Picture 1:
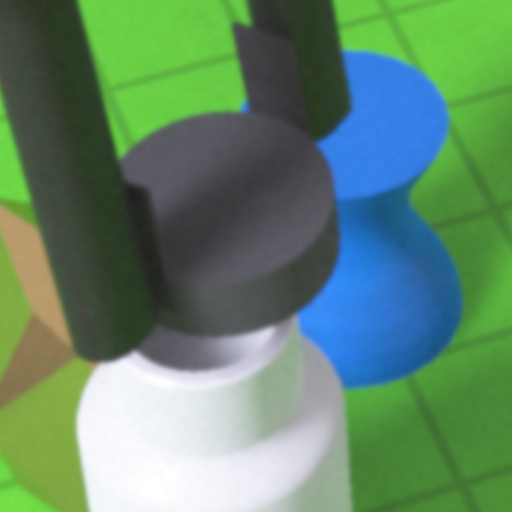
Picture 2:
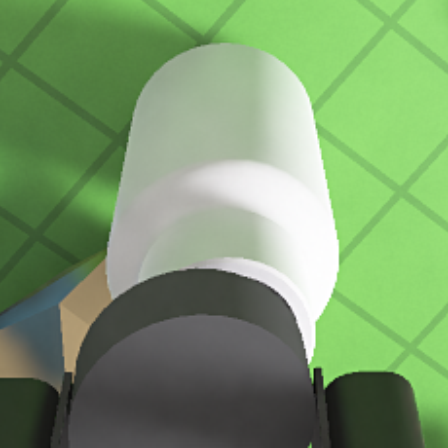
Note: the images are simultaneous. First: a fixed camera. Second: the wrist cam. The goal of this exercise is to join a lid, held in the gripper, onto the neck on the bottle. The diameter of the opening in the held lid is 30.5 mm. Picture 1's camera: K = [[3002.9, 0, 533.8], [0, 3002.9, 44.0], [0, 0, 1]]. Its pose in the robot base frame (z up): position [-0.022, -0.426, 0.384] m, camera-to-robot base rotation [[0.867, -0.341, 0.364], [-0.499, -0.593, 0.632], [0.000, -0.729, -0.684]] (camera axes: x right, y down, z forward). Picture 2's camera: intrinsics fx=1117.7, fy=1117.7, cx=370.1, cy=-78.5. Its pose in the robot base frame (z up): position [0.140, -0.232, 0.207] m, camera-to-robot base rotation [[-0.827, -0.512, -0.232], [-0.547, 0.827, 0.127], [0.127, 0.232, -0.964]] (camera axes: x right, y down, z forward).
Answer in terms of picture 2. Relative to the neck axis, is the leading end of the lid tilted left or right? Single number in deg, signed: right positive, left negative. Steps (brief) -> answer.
Leading end at (192, 370)
10 mm back along its center line: (194, 414)
If it were straight, that would be at (190, 414)
The difference has a component of 3.7 px right
At about 7.29 px/mm, that's 3.7 / 7.29 = 0.5 mm
Its tail end leans asin(0.5 / 10) = 3° that way, so its leading end points left
=> -3
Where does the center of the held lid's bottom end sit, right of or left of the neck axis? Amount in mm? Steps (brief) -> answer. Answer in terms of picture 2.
Leading end at (192, 370), neck at (224, 342)
Gap along the axis ≈ 10.4 mm
Pushed straight on, it lands at (194, 328)
Its miss has a component of 30.3 px left
Scale that way ≈ 6.43 px/mm
Offset = 30.3 / 6.43 = 4.7 mm
=> 4.7 mm left
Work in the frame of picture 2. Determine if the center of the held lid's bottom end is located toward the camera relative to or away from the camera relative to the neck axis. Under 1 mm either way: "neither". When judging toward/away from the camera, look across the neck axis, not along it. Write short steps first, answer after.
Picture 2: leading end at (192, 370), neck at (224, 342)
Picture 1: leading end at (227, 249), neck at (199, 311)
Let g be the gap along the axis, d the offset away from picture 2's camera, and s the offset to the right in picture 2
s ≈ -4.7 mm
In picture 2 it looks 3.6 mm out along the axis: 0.56 g + 0.83 d + 0.02 s = 3.6
In picture 1 it looks 5.0 mm across the axis (right is positive): -0.78 d - 0.63 s = 5.0
Solving: g = 10.5 mm, d = -2.6 mm
=> Toward
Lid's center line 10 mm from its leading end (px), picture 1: (220, 205)
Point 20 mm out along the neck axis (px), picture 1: (189, 218)
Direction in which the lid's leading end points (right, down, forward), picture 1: [0.03, 0.70, 0.71]
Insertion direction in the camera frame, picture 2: [-0.13, -0.23, 0.96]
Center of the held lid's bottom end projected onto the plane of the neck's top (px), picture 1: (231, 297)
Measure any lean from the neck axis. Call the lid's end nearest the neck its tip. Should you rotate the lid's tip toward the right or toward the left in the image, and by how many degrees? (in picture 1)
Toward the left, 2°
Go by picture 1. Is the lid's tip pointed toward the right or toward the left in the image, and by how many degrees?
Toward the right, 2°
